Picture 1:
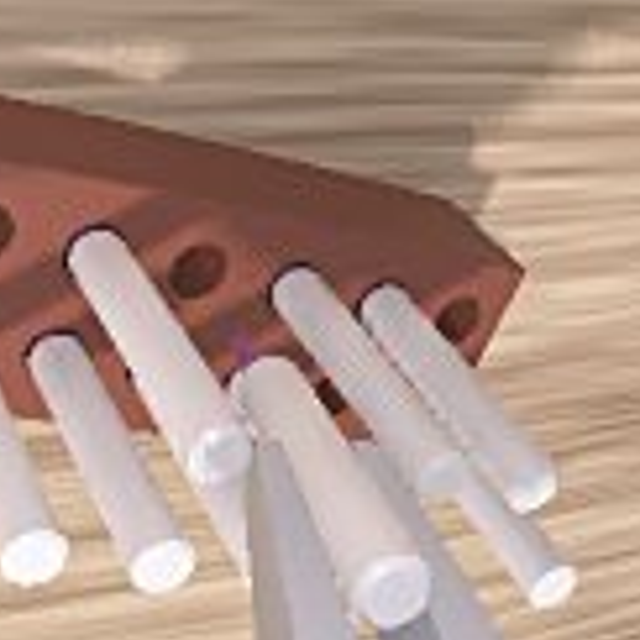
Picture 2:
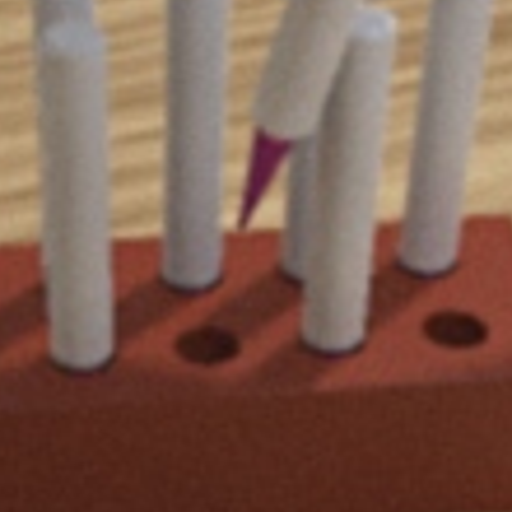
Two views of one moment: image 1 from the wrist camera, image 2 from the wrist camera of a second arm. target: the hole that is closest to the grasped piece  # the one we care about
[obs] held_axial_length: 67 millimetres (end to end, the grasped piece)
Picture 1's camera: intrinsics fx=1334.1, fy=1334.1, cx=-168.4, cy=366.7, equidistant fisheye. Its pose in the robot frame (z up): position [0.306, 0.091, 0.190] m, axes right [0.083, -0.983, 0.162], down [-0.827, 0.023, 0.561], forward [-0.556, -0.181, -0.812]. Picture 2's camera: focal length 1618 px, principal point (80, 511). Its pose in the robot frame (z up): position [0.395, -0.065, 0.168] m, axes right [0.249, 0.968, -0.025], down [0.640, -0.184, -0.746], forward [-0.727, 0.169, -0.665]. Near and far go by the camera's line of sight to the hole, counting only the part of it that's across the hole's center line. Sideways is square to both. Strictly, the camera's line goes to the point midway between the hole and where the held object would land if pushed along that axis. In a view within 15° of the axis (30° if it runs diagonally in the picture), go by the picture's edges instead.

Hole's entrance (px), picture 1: (198, 271)
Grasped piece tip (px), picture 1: (235, 332)
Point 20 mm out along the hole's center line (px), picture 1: (250, 341)
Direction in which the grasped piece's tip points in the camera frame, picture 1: [0.03, -0.41, 0.91]
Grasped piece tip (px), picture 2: (241, 227)
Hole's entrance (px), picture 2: (207, 346)
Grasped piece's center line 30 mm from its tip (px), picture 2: (309, 39)
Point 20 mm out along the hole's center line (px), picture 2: (211, 229)
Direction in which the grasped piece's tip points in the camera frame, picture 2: [-0.21, 0.65, 0.73]
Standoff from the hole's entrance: 21.0 mm
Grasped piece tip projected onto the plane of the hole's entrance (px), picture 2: (235, 350)
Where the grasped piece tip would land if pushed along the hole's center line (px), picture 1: (180, 258)
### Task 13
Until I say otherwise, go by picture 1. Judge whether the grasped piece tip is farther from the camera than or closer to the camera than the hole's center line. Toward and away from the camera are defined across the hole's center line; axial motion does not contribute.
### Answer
Closer
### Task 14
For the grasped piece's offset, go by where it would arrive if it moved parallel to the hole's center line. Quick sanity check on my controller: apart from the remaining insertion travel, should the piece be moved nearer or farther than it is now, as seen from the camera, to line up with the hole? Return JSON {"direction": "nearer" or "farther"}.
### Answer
{"direction": "farther"}
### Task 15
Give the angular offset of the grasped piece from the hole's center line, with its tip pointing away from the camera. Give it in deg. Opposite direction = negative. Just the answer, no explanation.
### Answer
15.1
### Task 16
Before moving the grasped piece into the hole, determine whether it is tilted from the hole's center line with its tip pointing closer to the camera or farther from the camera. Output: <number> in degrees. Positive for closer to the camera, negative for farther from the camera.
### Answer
-15.1
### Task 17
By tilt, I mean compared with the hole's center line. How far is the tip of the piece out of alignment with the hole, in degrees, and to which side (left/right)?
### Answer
1.6 degrees, right
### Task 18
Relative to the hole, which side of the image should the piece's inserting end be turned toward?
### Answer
Left
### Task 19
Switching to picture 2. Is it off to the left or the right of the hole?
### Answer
right
